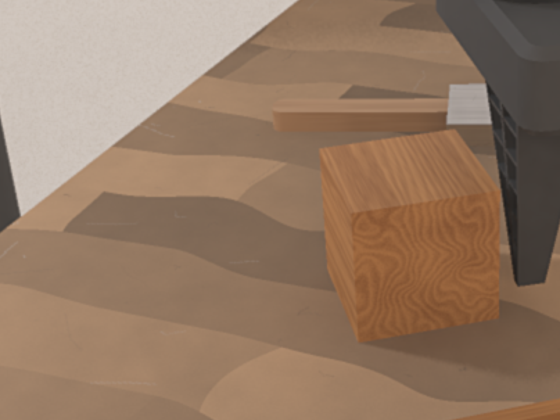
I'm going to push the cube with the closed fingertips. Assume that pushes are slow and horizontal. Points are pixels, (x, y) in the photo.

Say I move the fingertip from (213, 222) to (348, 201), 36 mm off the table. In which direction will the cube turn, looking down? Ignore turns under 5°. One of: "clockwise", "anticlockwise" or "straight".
clockwise
